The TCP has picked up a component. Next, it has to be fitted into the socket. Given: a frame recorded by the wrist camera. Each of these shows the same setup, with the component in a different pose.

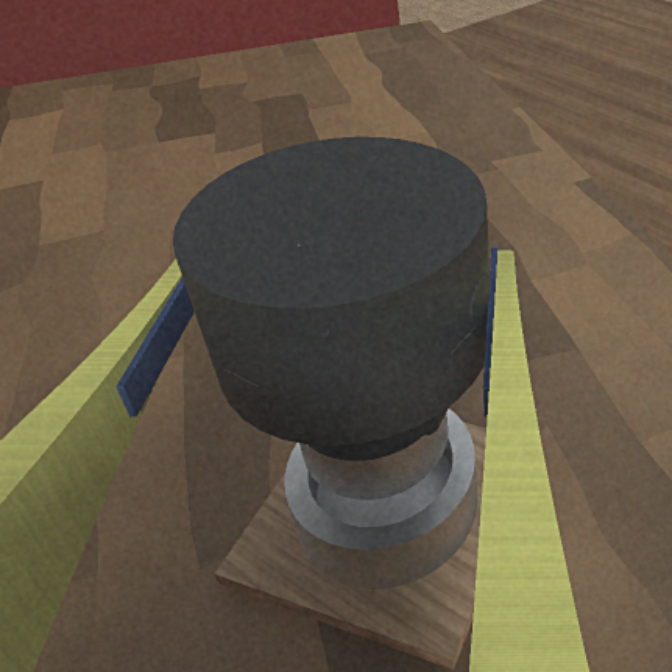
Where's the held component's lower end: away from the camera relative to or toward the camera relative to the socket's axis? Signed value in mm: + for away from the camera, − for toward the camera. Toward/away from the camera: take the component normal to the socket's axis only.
0.0
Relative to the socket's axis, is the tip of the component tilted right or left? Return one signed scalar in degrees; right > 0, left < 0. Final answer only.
0.0

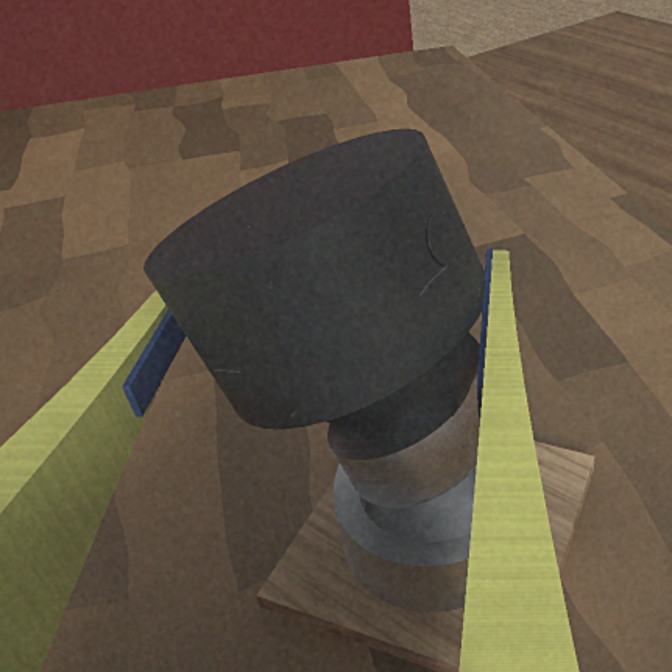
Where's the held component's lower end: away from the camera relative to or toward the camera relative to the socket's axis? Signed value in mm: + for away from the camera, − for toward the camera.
1.6
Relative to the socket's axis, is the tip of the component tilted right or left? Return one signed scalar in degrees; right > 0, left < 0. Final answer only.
18.4
